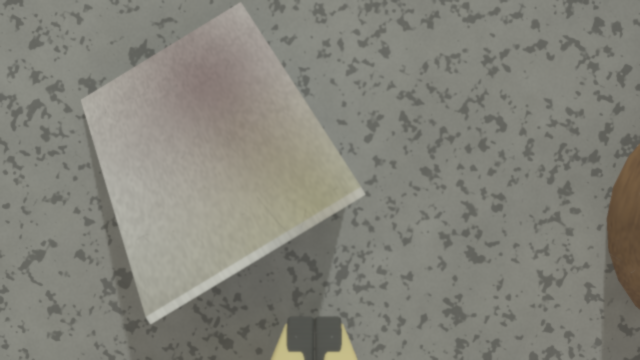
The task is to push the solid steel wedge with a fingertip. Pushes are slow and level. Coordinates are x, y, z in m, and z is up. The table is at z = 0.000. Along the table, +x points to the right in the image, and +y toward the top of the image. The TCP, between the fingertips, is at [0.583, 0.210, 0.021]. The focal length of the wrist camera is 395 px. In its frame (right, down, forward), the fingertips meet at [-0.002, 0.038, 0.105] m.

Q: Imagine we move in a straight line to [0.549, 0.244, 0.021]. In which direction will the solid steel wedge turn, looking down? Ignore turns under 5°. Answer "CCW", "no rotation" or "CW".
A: CW

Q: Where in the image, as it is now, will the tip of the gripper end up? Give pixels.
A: [183, 197]

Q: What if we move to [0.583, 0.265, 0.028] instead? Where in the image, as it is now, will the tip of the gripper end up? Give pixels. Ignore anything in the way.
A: [314, 111]
